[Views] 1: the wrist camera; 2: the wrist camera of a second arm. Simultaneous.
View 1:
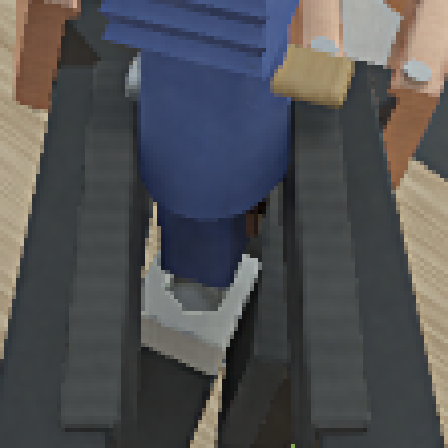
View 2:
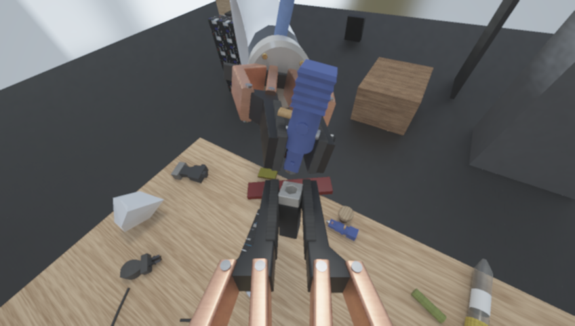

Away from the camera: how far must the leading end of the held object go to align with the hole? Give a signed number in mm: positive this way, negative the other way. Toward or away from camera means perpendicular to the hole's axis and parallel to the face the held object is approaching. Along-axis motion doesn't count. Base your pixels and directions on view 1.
+3.5
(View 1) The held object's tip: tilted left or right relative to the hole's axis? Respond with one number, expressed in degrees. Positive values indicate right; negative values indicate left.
+11
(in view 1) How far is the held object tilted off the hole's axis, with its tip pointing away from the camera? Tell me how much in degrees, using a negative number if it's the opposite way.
-1
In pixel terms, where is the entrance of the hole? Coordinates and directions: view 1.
[198, 283]
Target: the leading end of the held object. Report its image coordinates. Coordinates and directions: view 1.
[214, 260]
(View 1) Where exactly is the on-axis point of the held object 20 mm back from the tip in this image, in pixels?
[214, 146]
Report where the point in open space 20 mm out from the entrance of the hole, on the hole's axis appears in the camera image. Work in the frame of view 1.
[228, 192]
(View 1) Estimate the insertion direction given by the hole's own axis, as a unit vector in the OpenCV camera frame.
[-0.17, 0.70, 0.69]
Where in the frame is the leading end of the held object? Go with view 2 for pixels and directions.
[290, 171]
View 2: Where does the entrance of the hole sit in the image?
[291, 189]
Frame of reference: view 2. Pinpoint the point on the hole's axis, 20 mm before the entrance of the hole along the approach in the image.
[292, 162]
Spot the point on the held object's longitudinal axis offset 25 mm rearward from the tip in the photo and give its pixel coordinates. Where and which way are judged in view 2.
[301, 134]
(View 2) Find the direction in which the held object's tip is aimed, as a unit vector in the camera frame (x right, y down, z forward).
[-0.20, 0.76, 0.62]
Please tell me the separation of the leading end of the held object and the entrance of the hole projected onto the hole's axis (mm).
11.2 mm
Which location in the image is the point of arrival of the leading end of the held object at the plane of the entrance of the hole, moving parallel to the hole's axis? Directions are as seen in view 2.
[290, 185]
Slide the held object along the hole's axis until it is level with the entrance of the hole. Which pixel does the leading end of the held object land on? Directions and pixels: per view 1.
[198, 309]
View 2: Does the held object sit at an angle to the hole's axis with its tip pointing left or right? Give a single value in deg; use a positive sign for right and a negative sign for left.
-11
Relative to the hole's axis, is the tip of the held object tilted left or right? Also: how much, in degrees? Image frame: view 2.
Left, 11°
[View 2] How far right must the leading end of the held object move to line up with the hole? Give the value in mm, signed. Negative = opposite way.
+0.6
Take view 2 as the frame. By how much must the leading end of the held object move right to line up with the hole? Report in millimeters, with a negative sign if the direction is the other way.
+0.6
